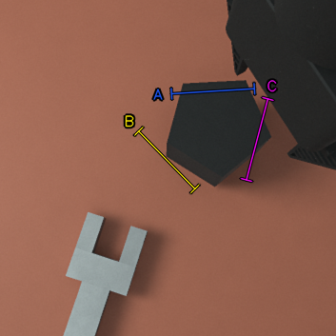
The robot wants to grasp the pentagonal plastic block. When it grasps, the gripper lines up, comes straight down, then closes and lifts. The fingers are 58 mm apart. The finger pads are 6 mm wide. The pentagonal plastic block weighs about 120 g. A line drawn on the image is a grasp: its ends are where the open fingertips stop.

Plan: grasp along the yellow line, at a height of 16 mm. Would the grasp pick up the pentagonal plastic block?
No
